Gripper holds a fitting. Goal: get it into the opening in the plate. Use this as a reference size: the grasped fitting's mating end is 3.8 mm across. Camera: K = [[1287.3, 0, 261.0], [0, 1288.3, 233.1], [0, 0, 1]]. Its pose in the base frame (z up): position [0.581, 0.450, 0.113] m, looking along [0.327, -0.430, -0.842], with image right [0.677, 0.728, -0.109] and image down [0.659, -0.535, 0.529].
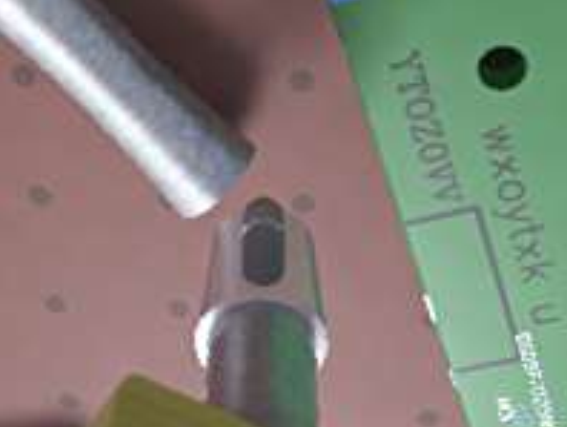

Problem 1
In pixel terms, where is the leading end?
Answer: [263, 207]
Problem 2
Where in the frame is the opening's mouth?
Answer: [502, 68]
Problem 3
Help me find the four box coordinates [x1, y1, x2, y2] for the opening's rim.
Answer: [477, 45, 527, 90]
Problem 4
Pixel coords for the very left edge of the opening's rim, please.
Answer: [477, 67]
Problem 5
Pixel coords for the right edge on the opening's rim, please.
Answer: [527, 69]
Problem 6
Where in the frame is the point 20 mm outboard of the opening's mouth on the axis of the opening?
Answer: [515, 184]
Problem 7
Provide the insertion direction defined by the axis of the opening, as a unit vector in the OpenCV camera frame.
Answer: [0.11, -0.53, 0.84]
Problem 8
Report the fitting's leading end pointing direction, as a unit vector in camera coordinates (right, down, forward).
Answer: [0.01, -0.57, 0.82]
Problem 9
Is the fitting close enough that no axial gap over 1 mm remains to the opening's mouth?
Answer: yes
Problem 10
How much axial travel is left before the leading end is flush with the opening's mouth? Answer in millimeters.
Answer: 0 mm
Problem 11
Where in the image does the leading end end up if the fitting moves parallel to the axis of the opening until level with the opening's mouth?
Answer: [264, 205]
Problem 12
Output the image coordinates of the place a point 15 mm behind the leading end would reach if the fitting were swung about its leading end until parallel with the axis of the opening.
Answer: [244, 299]
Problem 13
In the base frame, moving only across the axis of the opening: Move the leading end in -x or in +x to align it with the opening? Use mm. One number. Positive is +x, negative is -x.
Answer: 3
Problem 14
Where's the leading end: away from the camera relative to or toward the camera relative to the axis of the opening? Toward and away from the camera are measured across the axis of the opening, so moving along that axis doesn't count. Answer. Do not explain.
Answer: away
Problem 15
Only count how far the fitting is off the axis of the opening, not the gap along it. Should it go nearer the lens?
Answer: Yes
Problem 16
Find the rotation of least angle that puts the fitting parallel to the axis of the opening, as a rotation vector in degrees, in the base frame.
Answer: [2, -6, 0]
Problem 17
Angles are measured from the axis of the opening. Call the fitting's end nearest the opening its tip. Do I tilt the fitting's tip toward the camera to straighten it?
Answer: No.
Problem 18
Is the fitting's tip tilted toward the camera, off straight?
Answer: Yes.
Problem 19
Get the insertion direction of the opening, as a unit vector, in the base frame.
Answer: [0.00, 0.00, -1.00]
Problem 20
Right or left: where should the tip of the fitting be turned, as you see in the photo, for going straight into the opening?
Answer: right
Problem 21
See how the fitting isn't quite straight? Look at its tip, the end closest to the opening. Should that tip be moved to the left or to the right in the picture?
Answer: Right
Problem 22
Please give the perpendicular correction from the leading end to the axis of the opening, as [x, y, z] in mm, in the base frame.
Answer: [3.0, 25.2, 0.0]
